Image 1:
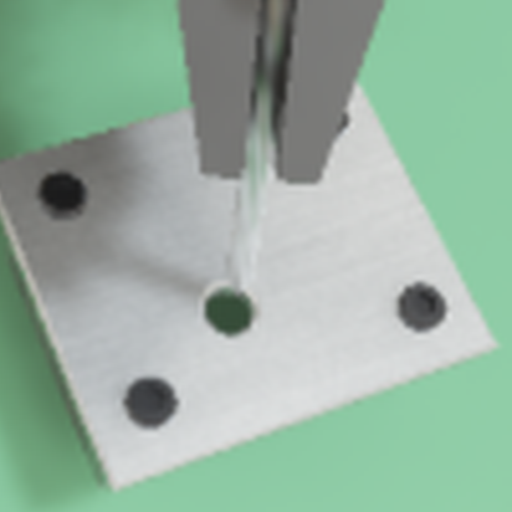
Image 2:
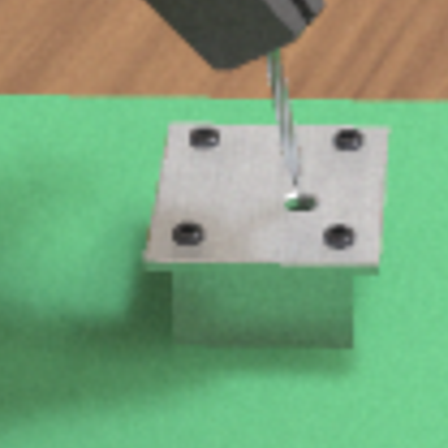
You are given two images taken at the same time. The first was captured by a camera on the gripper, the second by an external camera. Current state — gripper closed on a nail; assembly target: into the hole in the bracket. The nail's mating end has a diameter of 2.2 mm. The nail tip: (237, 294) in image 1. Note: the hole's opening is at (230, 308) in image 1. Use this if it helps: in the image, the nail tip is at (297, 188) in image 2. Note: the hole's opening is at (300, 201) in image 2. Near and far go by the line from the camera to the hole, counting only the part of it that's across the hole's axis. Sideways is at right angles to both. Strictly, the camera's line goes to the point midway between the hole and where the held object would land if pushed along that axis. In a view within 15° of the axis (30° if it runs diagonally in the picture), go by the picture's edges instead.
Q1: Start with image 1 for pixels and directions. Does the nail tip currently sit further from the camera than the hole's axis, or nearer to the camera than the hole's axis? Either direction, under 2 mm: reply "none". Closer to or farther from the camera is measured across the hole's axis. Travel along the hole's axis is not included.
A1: none

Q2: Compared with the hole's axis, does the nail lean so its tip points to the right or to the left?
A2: right
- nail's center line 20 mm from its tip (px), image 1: (255, 161)
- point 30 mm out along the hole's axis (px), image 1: (321, 133)
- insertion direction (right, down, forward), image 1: [-0.19, 0.42, 0.89]
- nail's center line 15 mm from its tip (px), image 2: (280, 96)
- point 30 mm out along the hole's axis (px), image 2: (298, 3)
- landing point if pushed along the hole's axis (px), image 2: (297, 200)
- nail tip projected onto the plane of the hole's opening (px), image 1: (232, 302)

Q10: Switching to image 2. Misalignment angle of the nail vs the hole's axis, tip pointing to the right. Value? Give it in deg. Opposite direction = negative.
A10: 8.1

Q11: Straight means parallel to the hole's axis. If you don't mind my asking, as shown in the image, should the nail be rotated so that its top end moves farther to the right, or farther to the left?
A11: Its top end should move 8.1° farther to the right.
